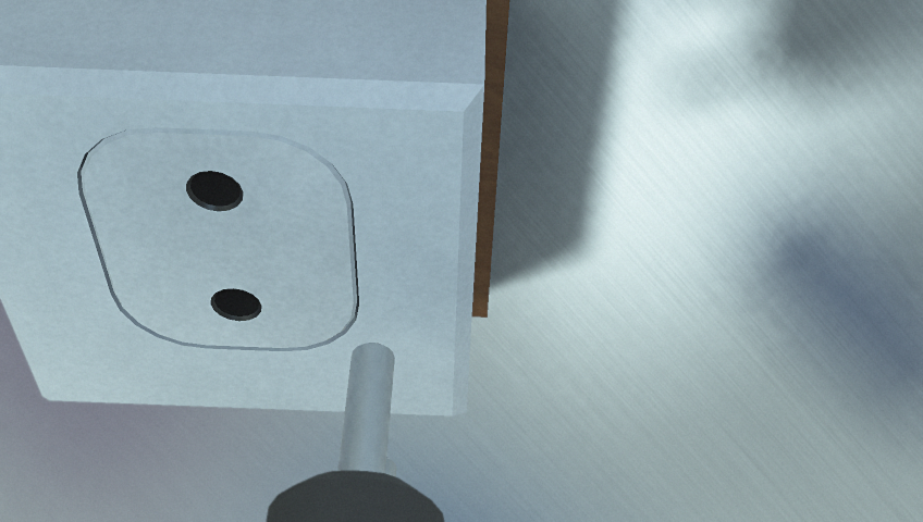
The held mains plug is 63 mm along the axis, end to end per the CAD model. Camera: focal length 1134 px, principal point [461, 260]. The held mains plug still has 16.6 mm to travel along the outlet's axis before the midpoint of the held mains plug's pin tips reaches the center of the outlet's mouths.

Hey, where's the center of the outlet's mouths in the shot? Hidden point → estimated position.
[226, 251]
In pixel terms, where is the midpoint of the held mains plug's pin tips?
[375, 411]
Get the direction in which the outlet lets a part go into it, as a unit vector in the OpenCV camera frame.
[0.03, -0.74, 0.67]
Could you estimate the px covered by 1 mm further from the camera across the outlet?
5.8
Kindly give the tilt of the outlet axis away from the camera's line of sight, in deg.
49°
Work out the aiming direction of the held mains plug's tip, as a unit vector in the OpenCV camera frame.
[0.02, -0.70, 0.71]
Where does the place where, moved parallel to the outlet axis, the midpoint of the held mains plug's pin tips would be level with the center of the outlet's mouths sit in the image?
[386, 293]
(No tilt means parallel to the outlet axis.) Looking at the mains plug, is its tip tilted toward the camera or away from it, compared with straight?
away
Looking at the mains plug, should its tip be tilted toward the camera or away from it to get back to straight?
toward
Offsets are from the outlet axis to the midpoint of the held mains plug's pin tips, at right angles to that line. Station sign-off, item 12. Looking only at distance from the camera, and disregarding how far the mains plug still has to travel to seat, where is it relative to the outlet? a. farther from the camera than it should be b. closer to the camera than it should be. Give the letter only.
a
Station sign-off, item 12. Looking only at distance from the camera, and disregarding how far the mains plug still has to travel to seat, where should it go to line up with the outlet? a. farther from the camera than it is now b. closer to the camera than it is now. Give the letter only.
b
